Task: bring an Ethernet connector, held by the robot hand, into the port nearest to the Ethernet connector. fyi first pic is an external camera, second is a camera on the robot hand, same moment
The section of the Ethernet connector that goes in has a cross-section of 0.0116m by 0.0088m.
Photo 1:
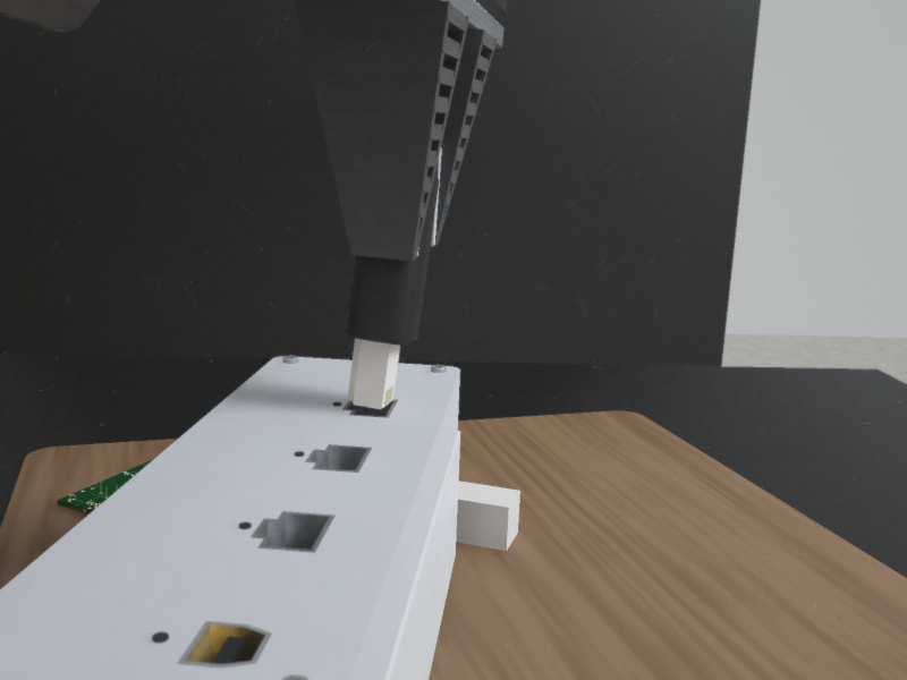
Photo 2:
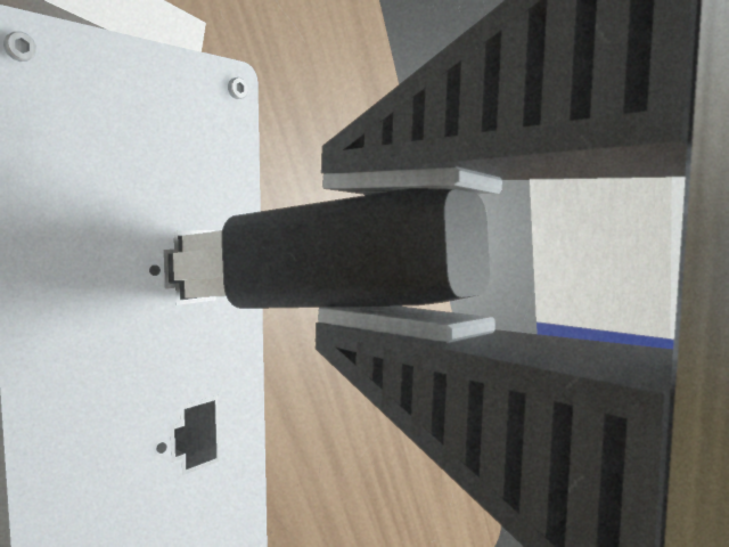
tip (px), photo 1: (373, 402)
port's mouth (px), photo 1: (374, 407)
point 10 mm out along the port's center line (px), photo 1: (375, 364)
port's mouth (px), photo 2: (195, 266)
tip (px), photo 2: (197, 266)
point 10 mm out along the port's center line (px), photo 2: (227, 270)
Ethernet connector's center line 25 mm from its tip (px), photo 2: (295, 258)
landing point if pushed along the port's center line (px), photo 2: (194, 266)
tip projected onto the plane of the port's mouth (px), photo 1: (373, 407)

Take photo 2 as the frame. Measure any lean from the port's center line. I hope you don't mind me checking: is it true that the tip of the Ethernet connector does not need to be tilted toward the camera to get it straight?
Yes

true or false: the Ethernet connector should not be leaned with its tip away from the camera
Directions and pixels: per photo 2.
false

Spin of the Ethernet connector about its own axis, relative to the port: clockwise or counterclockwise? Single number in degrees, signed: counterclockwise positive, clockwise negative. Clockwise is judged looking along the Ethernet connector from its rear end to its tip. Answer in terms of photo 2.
-4

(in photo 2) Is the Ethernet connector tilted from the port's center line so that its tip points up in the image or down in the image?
down

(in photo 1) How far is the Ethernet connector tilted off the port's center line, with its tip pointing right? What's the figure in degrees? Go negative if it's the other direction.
-6

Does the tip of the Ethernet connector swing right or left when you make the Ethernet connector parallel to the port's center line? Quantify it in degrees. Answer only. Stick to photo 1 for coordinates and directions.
6 degrees right
